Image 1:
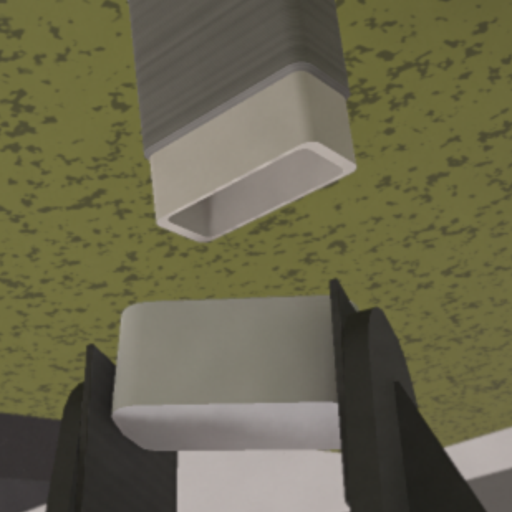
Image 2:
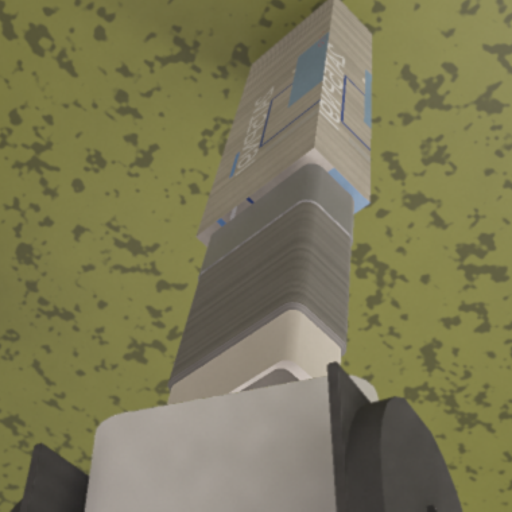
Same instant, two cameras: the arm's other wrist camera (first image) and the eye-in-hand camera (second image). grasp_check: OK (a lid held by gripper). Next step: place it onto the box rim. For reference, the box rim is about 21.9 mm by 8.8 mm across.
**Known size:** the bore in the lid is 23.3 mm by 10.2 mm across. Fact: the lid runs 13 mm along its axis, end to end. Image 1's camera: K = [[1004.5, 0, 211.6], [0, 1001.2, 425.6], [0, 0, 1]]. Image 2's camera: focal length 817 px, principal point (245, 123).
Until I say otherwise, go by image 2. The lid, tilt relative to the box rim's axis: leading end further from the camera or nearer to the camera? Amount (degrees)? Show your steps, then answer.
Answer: If it were straight, the lid would be seen about 50° from end-on
It's seen about 55° from end-on
Its tail end leans 55 - 50 = 5° further from the camera, so its leading end points nearer to the camera
Final answer: Nearer, 5 degrees
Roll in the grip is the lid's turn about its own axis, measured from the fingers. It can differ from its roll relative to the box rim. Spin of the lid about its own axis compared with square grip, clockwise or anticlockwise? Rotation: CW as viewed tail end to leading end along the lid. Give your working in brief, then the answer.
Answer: Across its leading end, its midline runs from (108, 459) to (381, 411)
Square in the fingers, that would run from (124, 478) to (371, 390)
So it's rolled about 15° clockwise
Final answer: Clockwise
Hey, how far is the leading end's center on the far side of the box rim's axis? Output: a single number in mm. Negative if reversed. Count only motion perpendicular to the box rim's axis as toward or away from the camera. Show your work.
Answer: Image 2: leading end at (242, 436), box rim at (244, 423)
Image 1: leading end at (242, 326), box rim at (253, 196)
Let g be the gap along the axis, d the offset away from image 2's camera, and s the offset to the right in image 2
s ≈ 0.1 mm
In image 2 it looks 1.1 mm out along the axis: 0.75 g + 0.66 d = 1.1
In image 1 it looks 14.2 mm out along the axis: 0.88 g - 0.45 d - 0.13 s = 14.2
Solving: g = 10.8 mm, d = -10.6 mm
Final answer: -10.6
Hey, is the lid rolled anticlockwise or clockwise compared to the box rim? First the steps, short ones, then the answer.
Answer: Across its leading end, its midline runs from (108, 459) to (381, 411)
Matched to the box rim, that would run from (149, 495) to (348, 368)
So it's rolled about 31° clockwise
Final answer: Clockwise
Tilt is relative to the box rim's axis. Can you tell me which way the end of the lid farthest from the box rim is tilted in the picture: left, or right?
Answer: Right
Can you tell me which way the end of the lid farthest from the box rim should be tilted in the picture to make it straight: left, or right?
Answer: Left
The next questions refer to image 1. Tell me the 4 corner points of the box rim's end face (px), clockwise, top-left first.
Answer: (151, 222), (312, 138), (361, 167), (204, 244)
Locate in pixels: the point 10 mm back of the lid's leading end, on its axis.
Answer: (238, 406)
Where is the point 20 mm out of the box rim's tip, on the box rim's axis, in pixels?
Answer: (276, 371)
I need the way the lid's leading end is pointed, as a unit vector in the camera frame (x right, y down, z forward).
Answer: [0.06, -0.93, 0.37]
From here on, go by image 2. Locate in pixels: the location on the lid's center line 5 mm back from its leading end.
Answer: (244, 485)
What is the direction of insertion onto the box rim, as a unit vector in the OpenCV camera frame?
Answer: [0.14, -0.47, 0.87]
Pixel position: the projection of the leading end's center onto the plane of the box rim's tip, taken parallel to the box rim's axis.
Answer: (256, 355)
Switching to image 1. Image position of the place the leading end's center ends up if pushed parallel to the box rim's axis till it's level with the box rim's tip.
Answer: (232, 241)
